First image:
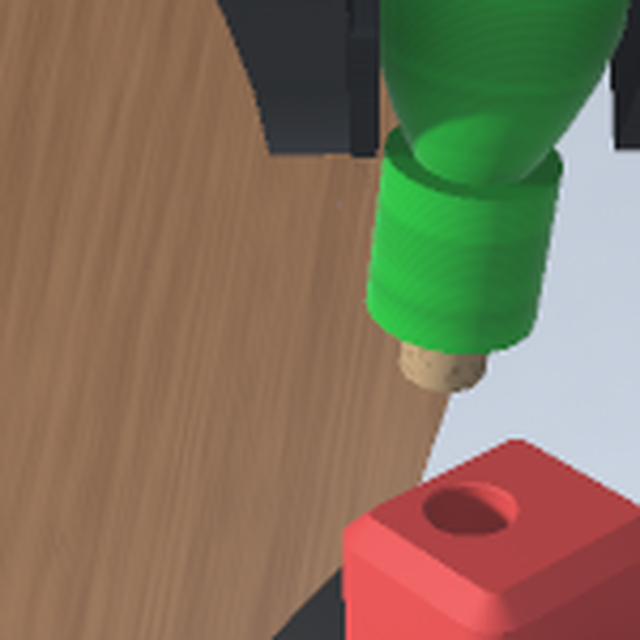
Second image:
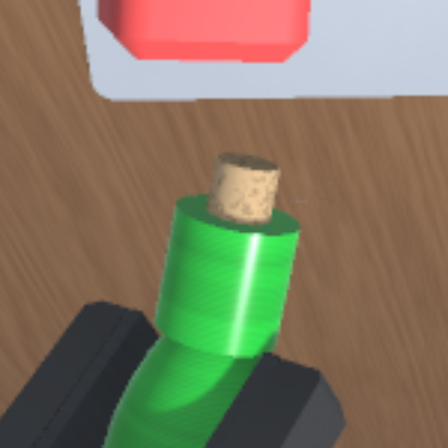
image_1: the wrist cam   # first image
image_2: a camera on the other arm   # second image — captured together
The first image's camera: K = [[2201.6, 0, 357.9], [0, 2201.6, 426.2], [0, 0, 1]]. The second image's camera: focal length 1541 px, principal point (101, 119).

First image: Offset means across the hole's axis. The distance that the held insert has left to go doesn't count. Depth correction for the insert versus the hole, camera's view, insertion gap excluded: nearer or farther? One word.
nearer
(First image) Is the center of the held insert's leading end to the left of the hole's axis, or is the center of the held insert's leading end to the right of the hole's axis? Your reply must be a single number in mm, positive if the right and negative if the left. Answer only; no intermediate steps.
-2
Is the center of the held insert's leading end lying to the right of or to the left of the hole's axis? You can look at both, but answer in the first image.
left
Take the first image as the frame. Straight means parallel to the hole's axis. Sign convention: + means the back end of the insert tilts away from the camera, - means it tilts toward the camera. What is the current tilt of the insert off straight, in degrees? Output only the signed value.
-3
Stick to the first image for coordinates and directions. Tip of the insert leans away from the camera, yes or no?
Yes
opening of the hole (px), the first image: (470, 508)
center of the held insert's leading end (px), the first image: (441, 368)
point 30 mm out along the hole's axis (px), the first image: (472, 184)
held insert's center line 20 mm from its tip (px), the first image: (474, 153)
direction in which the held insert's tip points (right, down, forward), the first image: [-0.10, 0.81, 0.58]
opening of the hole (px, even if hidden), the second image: (221, 52)
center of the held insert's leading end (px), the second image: (248, 161)
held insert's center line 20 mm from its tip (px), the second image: (214, 333)
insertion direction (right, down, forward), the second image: [0.04, -0.98, -0.18]
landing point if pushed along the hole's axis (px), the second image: (254, 53)
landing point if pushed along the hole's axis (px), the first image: (442, 490)
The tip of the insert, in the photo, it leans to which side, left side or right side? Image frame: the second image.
right
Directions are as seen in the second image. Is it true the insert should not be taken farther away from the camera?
Yes
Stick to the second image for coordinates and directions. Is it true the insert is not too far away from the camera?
No
